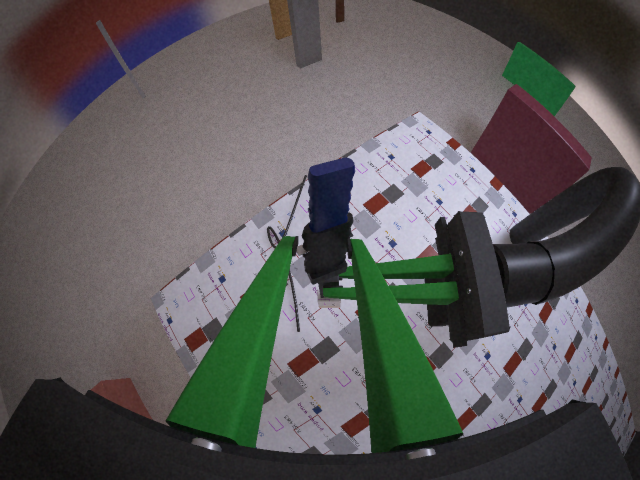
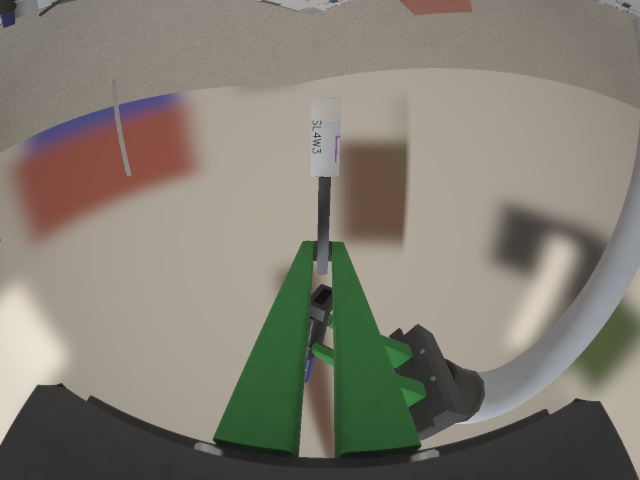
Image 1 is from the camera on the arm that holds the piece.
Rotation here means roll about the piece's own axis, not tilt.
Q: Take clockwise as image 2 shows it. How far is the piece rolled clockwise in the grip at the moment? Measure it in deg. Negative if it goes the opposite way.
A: +26.0
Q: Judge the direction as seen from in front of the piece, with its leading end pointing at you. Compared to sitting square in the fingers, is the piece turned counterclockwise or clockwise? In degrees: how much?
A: Clockwise, 26.0°
